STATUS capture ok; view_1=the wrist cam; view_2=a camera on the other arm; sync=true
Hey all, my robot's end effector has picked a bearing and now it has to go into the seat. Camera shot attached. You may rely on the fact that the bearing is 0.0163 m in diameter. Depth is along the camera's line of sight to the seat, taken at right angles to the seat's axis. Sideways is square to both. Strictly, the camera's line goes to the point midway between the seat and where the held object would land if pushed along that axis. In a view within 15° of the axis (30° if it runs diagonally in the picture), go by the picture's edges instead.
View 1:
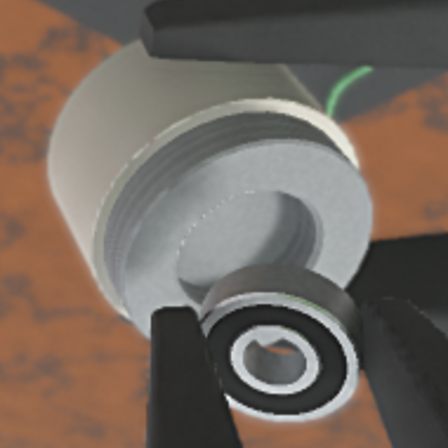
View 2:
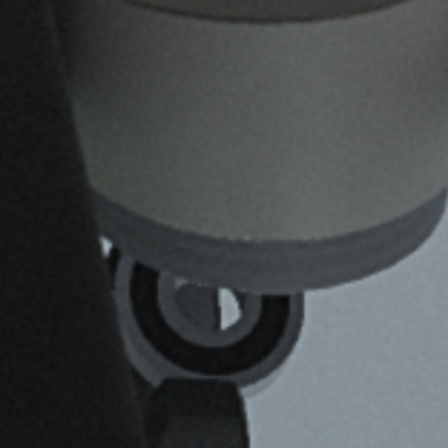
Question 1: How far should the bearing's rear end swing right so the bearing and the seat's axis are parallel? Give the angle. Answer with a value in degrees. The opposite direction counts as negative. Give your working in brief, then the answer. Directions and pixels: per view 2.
Leading end at (209, 294)
10 mm back along its center line: (200, 328)
If it were straight, that would be at (210, 383)
The difference has a component of 10.3 px left
At about 11.25 px/mm, that's 10.3 / 11.25 = 0.9 mm
Its rear end leans asin(0.9 / 10) = 5° that way, so its leading end points right
Answer: 5
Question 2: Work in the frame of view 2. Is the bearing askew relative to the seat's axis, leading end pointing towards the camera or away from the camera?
Towards
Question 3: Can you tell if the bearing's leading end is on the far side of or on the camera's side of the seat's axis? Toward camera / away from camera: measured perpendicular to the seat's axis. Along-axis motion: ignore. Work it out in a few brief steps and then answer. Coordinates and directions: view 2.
View 2: leading end at (209, 294), seat at (252, 169)
View 1: leading end at (281, 329), seat at (249, 255)
Let g be the gap along the axis, d the offset away from view 2's camera, and s the offset to the right in view 2
s ≈ -3.6 mm
In view 2 it looks 10.7 mm out along the axis: 0.81 g - 0.59 d - 0.01 s = 10.7
In view 1 it looks -1.4 mm across the axis (right is positive): -0.92 d - 0.39 s = -1.4
Solving: g = 15.4 mm, d = 3.0 mm
Answer: Far side
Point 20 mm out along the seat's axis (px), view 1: (329, 375)
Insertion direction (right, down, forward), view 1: [-0.24, -0.55, 0.80]
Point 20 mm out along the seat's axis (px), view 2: (251, 363)
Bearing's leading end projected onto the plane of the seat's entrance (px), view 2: (207, 145)
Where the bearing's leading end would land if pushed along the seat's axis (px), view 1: (221, 238)
